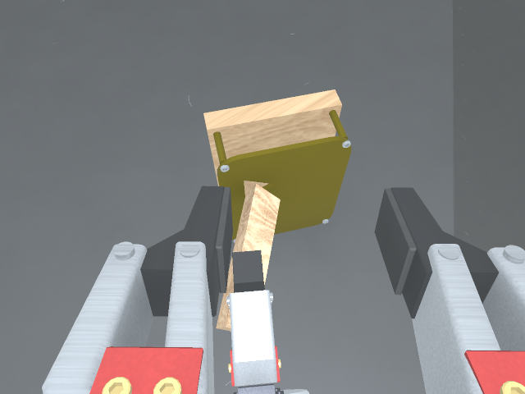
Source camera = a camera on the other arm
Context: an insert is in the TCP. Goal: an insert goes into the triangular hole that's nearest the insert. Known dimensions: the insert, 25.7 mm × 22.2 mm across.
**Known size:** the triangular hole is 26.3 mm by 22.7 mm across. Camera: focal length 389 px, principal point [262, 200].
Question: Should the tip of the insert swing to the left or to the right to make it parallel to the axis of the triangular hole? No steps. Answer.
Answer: left
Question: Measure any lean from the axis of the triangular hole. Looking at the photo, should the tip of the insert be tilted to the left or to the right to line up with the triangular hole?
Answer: To the left.
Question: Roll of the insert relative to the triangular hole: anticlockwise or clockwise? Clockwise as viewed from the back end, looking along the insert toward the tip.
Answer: clockwise
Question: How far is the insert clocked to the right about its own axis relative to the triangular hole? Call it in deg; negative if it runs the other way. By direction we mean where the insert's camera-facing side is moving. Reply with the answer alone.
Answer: 19
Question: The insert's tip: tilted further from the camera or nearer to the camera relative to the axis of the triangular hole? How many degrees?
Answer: nearer, 4°
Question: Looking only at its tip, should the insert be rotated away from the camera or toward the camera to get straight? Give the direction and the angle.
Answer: Away from the camera, 4°
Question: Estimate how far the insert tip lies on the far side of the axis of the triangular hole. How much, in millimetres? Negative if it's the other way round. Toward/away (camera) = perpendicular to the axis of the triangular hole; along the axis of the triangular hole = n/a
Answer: -1
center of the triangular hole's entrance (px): [255, 188]
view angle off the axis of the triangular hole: 58°
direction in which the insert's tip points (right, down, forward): [0.18, -0.90, 0.40]
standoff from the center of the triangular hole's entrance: 6 mm
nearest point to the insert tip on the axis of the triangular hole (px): [257, 195]
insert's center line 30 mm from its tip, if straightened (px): [271, 231]
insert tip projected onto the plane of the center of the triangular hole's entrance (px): [258, 186]
